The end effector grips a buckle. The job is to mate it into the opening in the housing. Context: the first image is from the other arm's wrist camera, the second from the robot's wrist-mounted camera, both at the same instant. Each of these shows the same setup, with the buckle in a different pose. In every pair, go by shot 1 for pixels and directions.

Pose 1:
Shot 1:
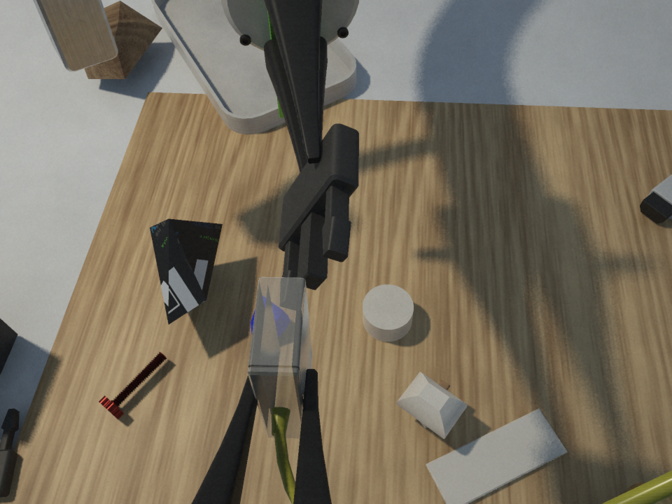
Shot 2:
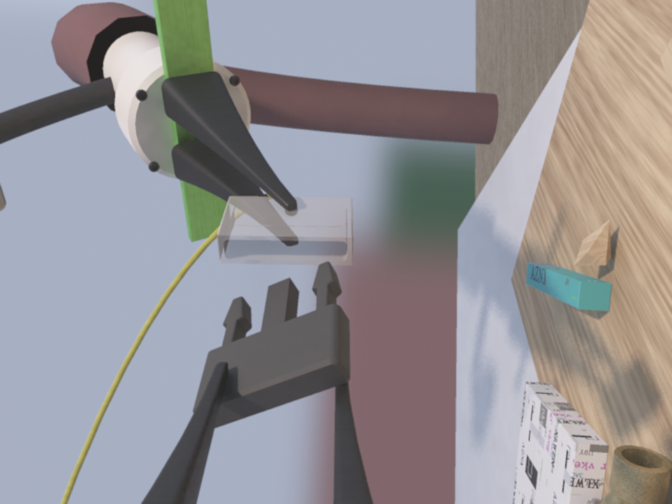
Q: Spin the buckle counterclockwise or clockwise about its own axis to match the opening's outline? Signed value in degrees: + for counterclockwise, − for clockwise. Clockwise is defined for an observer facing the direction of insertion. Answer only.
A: -27
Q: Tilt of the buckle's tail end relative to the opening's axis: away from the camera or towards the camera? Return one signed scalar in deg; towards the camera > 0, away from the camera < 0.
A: 0
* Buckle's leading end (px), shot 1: [311, 282]
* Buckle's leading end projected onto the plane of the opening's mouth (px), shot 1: [309, 320]
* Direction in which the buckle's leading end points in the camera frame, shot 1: [-0.03, 0.81, -0.58]

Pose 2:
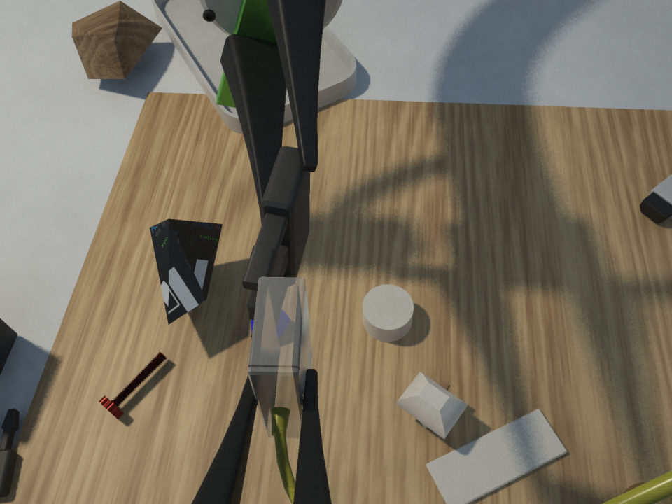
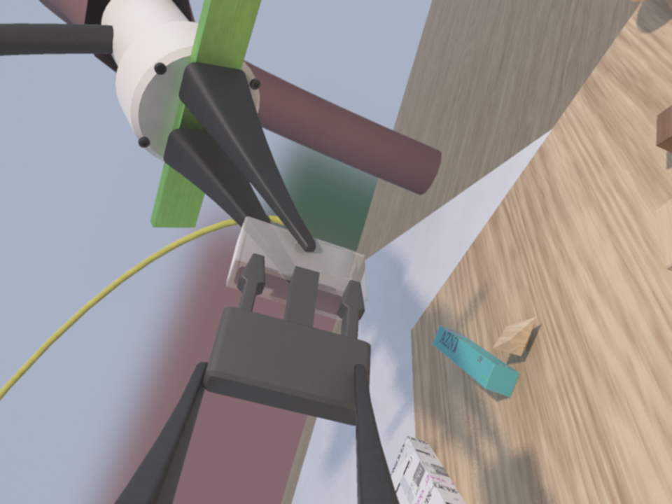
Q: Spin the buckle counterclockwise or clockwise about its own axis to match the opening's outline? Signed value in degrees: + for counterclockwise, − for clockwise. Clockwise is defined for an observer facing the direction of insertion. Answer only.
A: -3
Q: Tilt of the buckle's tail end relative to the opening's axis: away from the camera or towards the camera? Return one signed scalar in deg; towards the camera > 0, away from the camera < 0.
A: 2
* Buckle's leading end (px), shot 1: [258, 315]
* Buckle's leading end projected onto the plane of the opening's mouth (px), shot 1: [257, 318]
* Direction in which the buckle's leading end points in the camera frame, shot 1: [-0.19, 0.80, -0.57]
